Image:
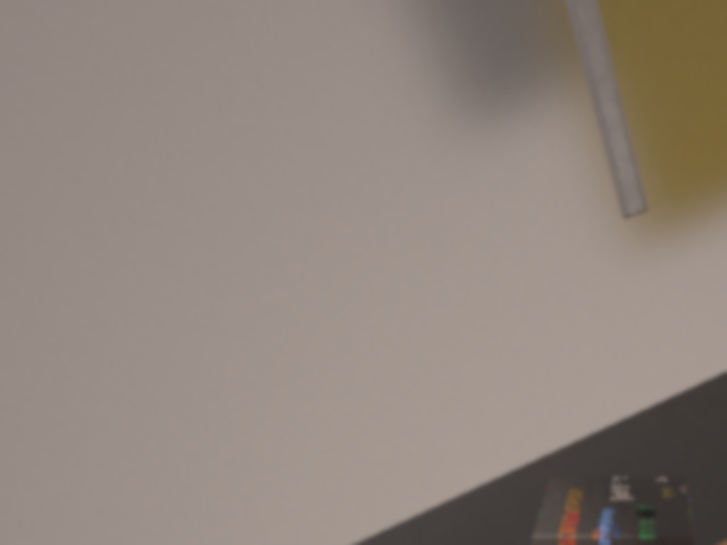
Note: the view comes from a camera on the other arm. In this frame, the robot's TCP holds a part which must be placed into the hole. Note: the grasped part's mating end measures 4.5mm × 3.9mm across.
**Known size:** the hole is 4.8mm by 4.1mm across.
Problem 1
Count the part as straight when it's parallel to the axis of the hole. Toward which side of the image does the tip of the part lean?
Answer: Right
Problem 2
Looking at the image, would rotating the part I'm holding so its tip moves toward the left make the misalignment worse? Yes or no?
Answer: No
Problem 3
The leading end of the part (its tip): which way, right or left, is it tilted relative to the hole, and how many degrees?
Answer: Right, 16°
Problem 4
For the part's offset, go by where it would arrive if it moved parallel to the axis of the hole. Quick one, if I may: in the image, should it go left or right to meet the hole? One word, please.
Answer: right
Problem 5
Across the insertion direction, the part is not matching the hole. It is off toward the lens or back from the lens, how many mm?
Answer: Back from the lens, 4 mm.
